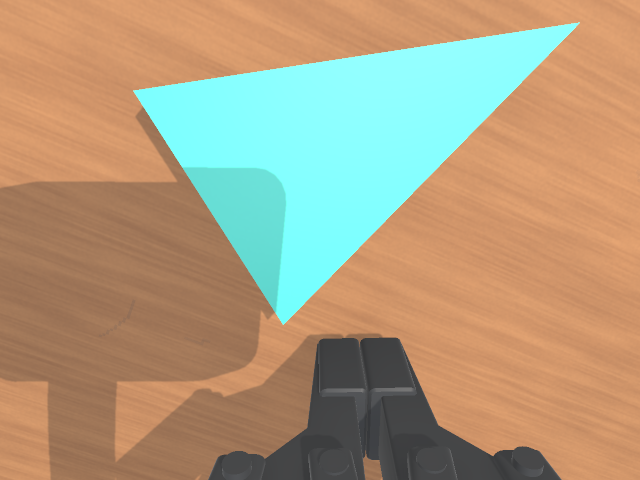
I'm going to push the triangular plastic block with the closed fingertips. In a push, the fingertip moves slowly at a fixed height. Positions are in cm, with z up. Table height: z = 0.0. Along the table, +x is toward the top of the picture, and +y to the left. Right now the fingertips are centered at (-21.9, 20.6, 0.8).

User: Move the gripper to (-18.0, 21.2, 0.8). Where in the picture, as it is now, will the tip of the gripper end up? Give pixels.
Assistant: (336, 213)

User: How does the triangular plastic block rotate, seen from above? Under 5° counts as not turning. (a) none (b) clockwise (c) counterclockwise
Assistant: b

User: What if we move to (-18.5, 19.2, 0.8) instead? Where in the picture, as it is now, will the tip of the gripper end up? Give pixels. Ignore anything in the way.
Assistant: (432, 234)
